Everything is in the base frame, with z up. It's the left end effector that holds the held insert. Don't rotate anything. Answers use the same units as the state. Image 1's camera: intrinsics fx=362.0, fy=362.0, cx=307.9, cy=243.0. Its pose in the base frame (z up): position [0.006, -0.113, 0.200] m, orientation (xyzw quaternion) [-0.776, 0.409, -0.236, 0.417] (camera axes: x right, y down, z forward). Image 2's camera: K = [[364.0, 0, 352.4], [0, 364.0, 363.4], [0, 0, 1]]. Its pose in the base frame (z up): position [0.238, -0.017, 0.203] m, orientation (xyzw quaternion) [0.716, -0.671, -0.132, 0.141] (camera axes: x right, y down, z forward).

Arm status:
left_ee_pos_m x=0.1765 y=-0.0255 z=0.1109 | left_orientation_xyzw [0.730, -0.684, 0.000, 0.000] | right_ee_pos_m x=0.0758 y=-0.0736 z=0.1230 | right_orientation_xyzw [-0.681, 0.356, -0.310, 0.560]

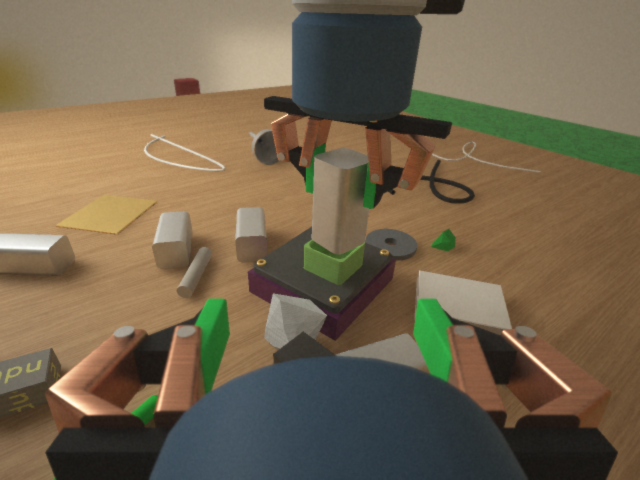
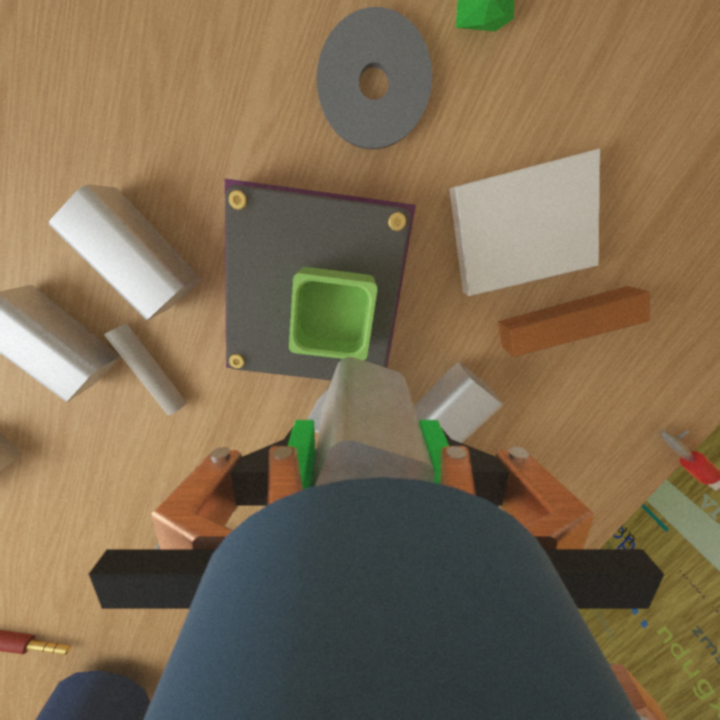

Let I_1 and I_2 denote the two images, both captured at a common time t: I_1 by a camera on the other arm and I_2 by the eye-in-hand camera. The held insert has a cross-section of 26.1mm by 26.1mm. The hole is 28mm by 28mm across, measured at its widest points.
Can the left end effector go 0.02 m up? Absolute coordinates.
x=0.1765 y=-0.0255 z=0.1309
